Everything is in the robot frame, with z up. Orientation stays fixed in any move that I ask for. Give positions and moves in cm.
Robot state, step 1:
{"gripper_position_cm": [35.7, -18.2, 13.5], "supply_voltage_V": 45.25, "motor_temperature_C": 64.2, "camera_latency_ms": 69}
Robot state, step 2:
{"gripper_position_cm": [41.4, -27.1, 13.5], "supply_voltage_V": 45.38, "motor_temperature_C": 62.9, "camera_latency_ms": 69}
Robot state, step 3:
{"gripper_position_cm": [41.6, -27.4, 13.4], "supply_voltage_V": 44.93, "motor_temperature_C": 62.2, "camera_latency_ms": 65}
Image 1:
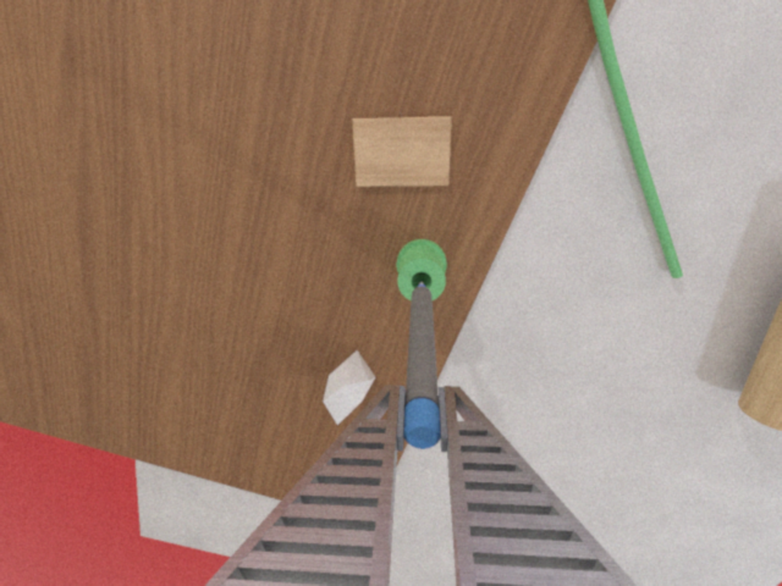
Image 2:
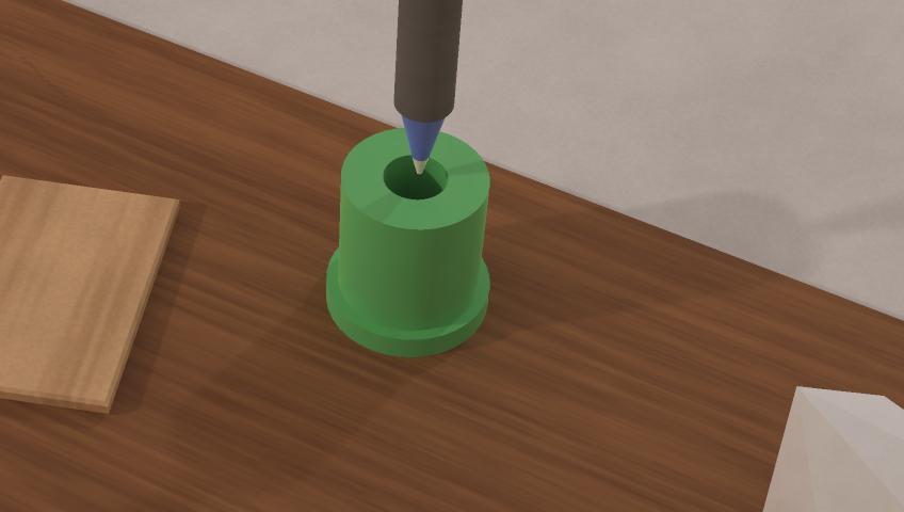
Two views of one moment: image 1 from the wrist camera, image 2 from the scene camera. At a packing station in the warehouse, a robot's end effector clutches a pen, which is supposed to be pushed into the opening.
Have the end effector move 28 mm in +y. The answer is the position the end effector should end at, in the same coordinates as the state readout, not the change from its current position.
[41.6, -24.6, 13.4]
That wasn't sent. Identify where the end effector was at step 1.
[35.7, -18.2, 13.5]
